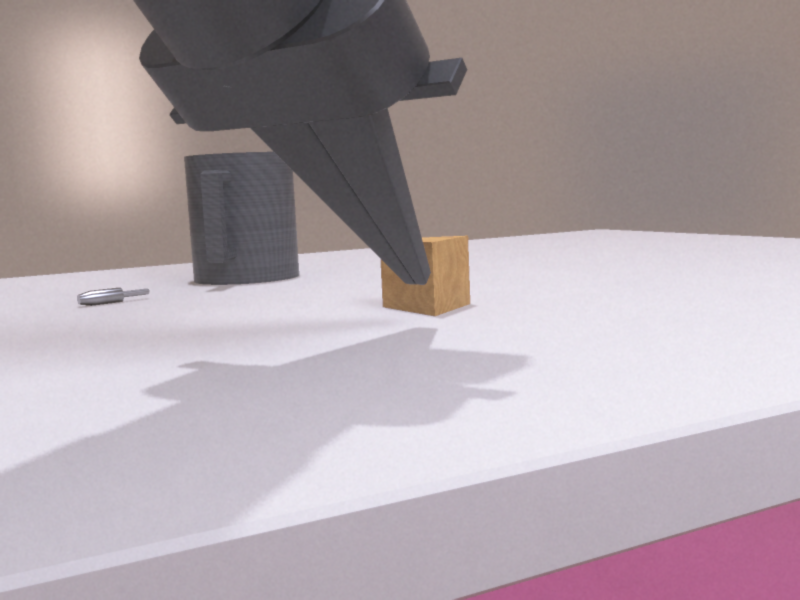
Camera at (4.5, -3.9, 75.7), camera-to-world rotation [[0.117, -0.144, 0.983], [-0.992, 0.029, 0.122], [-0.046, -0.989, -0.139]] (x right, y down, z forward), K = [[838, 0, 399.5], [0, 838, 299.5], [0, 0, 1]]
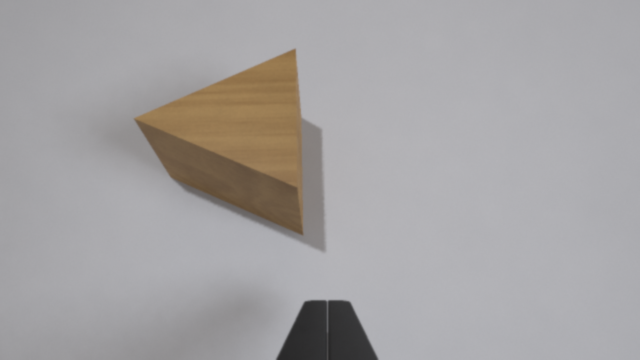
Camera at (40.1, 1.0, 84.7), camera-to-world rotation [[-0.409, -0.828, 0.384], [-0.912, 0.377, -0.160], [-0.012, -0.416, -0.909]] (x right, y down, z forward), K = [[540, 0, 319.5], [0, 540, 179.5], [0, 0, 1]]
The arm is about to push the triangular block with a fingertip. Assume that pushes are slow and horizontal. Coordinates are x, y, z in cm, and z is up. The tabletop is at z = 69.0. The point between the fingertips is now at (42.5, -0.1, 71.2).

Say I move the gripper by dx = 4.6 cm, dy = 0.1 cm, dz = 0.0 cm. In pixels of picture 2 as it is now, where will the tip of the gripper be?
(255, 159)

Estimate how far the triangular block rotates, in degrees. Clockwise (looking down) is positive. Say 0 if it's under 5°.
-24

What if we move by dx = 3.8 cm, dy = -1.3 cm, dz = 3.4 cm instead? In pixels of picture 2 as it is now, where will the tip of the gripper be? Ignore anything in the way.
(309, 97)

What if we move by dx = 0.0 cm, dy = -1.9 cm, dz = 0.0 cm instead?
(396, 278)
